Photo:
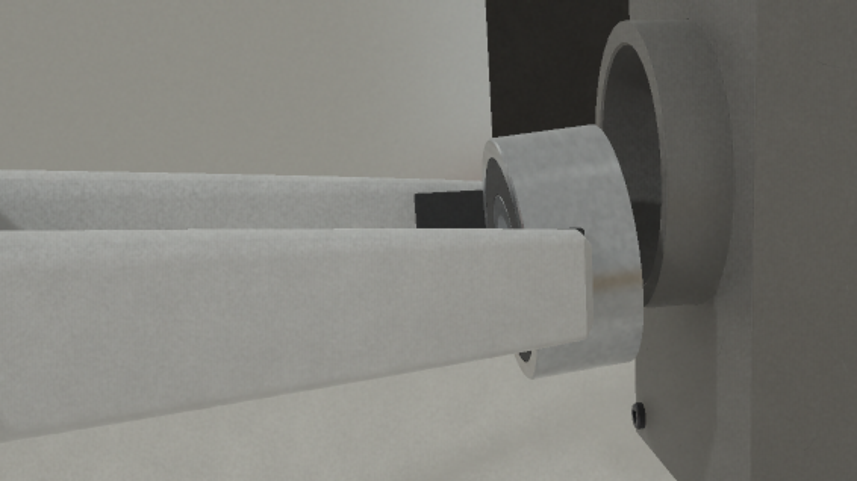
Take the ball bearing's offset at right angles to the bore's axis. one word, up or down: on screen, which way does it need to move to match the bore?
up
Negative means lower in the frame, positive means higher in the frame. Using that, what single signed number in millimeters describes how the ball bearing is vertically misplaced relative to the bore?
-12.9 mm
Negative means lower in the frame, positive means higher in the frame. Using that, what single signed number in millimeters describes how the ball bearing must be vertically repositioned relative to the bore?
+12.9 mm
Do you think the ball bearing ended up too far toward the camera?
Yes
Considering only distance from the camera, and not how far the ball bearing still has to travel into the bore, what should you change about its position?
Move it farther from the camera
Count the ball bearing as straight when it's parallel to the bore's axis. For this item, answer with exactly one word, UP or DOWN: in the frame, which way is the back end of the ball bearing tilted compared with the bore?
DOWN
